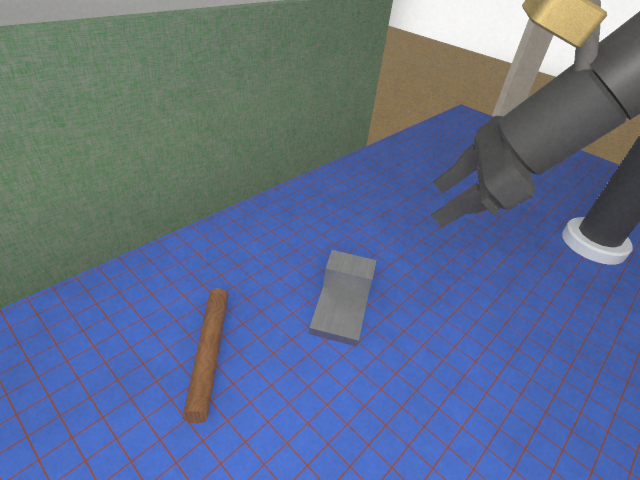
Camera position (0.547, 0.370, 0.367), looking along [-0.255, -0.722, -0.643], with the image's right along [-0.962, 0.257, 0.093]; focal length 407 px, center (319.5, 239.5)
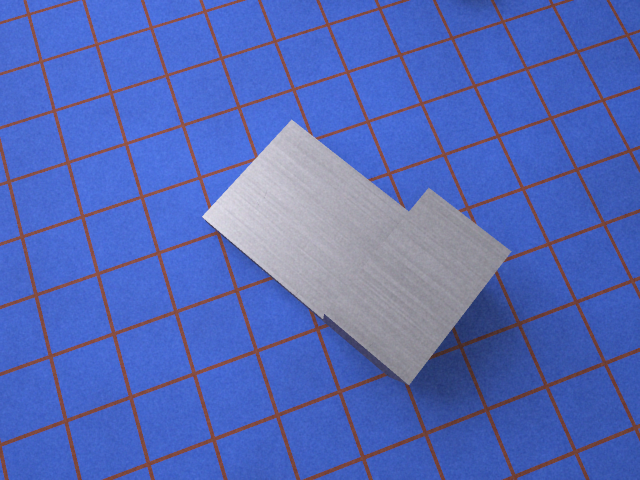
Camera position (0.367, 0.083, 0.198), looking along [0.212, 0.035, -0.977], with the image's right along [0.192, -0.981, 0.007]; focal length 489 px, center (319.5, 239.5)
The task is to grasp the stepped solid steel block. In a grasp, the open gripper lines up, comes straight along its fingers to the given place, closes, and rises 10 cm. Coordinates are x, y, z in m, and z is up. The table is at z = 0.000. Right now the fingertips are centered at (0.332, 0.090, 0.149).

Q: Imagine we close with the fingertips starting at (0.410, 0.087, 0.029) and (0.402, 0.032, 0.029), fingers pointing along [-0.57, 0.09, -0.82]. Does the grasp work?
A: No
